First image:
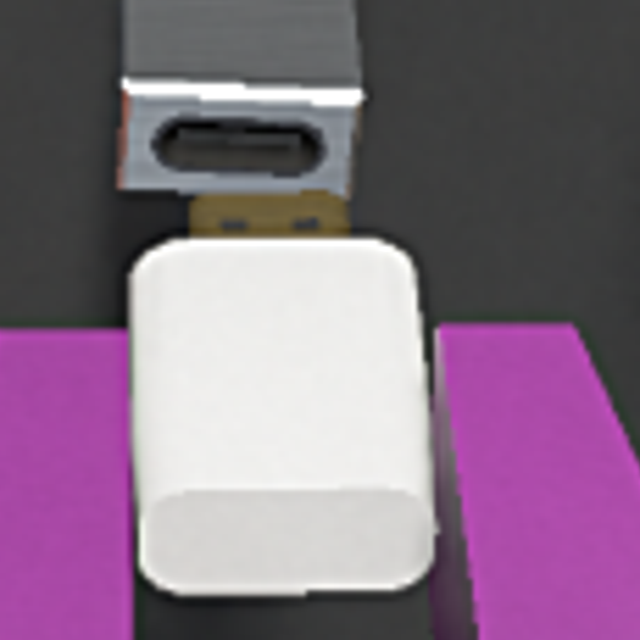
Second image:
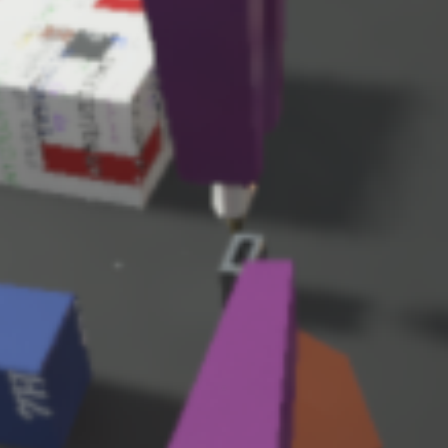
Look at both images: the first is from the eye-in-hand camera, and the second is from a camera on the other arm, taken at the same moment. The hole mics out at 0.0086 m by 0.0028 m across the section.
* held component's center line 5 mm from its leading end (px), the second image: (237, 205)
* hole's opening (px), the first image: (239, 146)
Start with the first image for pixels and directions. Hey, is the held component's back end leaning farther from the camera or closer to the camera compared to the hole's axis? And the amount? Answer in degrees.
0.0 degrees
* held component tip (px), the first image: (267, 208)
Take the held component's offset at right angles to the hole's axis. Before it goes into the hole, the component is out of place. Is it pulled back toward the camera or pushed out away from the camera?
Pulled back
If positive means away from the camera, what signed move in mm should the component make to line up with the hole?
+1 mm
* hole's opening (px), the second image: (242, 252)
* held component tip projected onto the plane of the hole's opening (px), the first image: (263, 132)
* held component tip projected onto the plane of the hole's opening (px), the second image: (240, 248)
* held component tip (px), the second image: (238, 223)
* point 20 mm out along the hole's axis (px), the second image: (237, 180)
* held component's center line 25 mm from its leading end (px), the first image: (285, 516)
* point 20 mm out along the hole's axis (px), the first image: (249, 372)
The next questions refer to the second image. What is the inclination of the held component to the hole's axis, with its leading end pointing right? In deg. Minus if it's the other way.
0.0
